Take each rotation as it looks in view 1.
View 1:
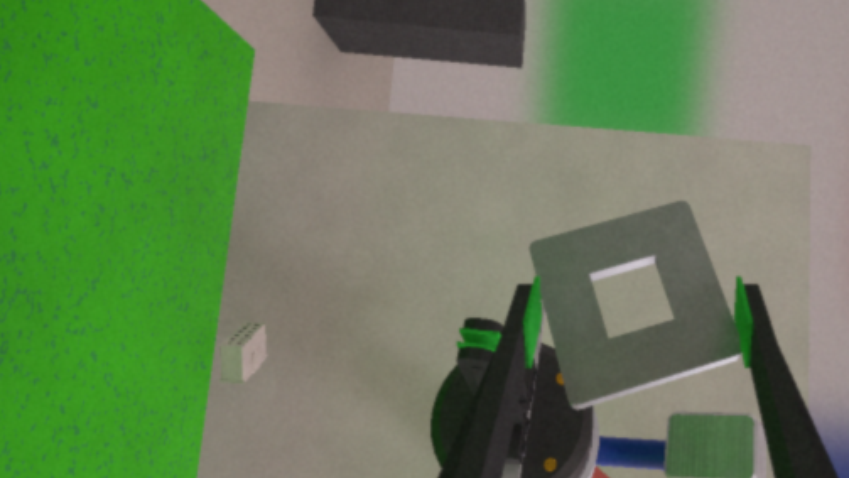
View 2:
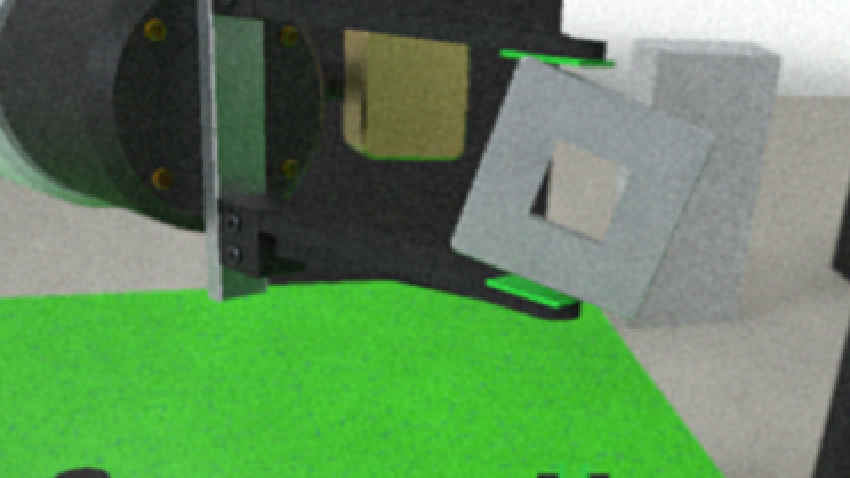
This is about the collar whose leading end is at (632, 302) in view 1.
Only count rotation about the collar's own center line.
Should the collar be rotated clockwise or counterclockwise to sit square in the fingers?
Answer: clockwise

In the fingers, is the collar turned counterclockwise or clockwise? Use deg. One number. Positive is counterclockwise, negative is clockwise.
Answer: +17
